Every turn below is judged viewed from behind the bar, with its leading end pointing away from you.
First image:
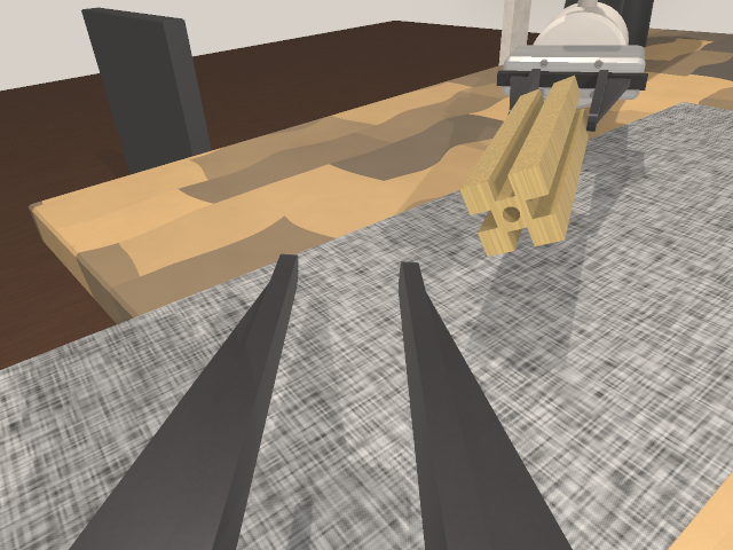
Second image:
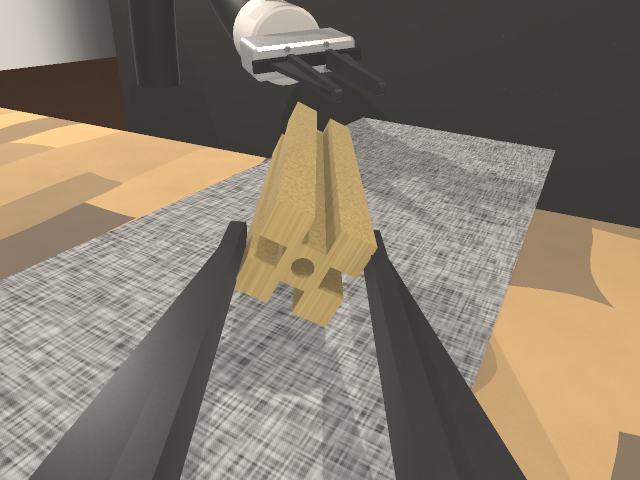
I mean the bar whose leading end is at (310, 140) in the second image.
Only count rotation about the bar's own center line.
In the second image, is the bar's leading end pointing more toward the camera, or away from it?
Away
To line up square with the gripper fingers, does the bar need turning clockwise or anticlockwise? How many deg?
24° anticlockwise
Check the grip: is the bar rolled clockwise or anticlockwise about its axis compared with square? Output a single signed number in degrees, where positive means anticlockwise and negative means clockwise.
-24
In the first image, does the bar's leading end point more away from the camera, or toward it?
Toward
